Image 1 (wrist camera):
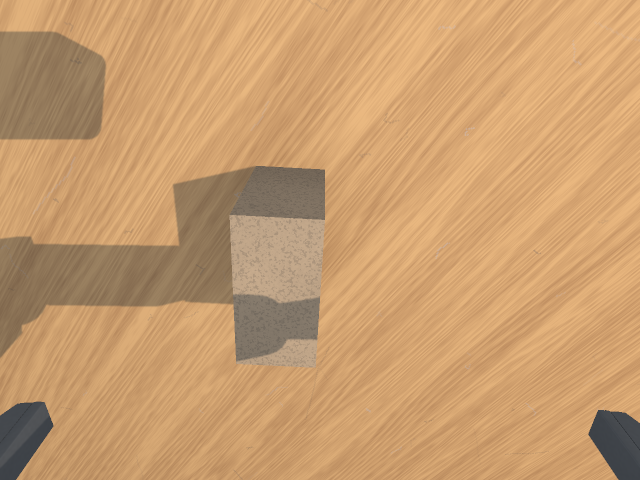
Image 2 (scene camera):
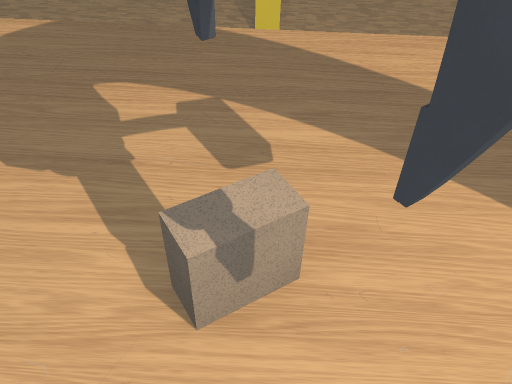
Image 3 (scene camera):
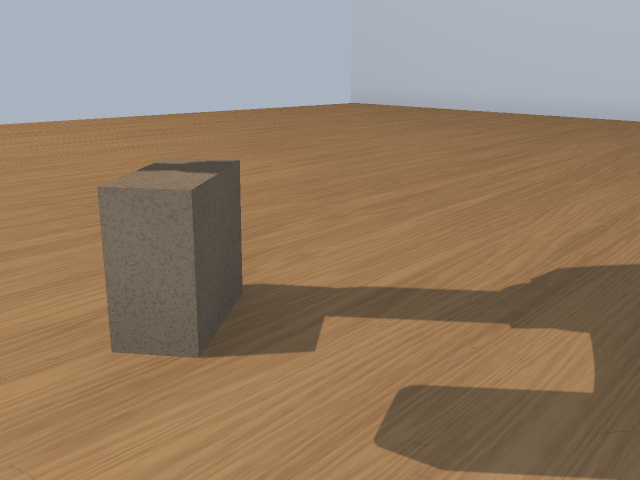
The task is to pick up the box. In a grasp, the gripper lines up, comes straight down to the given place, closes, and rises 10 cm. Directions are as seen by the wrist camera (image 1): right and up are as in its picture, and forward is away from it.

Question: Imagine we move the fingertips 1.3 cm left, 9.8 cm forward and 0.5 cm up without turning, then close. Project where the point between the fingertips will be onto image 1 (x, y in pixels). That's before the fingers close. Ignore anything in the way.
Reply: [288, 309]

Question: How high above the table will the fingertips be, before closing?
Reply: 2.5 cm

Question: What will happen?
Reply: It's held firmly, and lifts cleanly.
